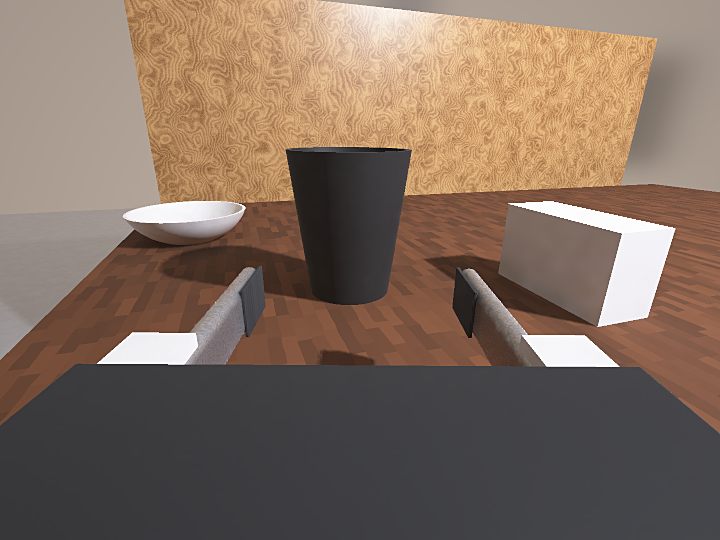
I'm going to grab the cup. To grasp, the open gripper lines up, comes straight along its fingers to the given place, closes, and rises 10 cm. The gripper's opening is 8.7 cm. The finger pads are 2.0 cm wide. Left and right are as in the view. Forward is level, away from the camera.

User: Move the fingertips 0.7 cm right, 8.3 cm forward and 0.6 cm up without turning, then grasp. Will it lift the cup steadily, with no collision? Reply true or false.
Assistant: false

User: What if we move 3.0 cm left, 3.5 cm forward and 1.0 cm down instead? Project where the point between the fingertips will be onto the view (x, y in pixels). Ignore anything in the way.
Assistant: [304, 278]

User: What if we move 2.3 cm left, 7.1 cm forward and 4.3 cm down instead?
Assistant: [325, 303]

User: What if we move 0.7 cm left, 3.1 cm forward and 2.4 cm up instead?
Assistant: [346, 220]

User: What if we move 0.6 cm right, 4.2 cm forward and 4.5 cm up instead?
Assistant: [371, 176]
